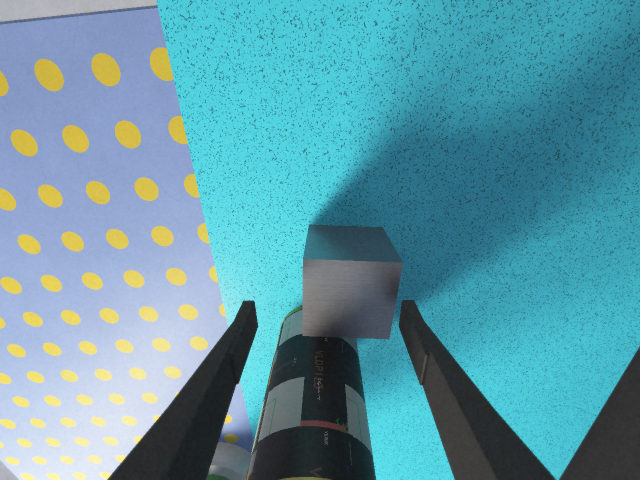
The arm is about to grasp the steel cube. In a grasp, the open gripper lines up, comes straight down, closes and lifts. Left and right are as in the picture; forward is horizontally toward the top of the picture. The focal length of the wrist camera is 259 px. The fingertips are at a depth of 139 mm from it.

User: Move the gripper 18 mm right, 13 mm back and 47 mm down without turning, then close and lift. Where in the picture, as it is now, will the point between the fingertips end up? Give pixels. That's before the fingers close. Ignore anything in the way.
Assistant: (352, 285)

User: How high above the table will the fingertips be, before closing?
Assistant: 17 mm

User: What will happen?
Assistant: It's held firmly, and lifts cleanly.
